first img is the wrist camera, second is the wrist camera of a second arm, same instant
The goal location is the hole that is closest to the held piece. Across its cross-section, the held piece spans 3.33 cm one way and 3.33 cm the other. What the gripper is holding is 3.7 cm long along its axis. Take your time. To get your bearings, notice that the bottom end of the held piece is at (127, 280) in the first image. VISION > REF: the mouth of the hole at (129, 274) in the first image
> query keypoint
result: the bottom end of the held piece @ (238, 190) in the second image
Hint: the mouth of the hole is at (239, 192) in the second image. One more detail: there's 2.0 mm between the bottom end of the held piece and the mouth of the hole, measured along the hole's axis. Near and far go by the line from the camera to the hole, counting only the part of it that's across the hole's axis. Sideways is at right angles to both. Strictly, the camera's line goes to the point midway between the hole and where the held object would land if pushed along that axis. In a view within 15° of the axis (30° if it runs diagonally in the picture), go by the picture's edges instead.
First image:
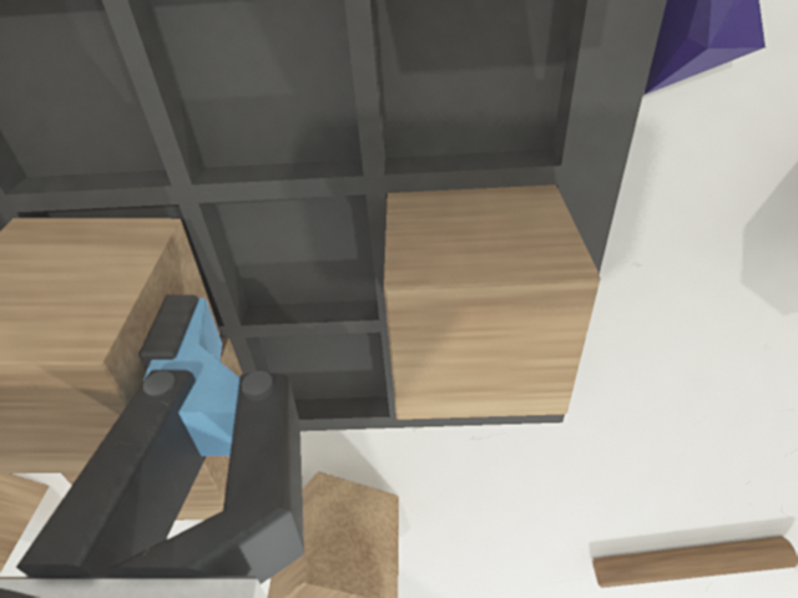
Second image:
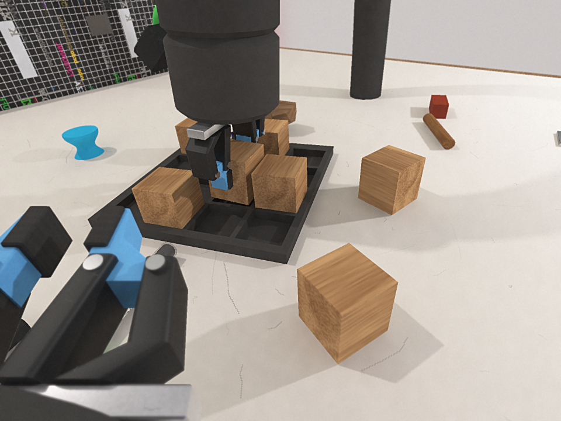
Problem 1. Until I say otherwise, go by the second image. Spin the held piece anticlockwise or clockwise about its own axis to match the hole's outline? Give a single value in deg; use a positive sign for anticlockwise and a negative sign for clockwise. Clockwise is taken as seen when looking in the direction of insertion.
3

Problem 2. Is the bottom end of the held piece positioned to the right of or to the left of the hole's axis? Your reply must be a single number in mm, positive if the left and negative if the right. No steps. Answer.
-0.2

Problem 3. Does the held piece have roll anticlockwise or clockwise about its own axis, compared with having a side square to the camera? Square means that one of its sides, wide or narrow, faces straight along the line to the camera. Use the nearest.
Clockwise

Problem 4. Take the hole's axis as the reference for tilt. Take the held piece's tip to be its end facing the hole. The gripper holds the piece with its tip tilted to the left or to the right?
The tip is tilted to the left.

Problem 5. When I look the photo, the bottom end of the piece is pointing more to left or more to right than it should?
left
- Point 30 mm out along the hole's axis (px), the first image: (63, 375)
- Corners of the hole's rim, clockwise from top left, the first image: (16, 212), (178, 203), (224, 326), (89, 332)
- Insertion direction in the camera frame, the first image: [0.00, -0.65, 0.76]
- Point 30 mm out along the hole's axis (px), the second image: (233, 160)
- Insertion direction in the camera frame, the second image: [0.06, 0.81, 0.58]
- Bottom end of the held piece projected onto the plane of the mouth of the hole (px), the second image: (239, 192)
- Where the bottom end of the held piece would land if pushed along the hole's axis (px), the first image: (131, 274)
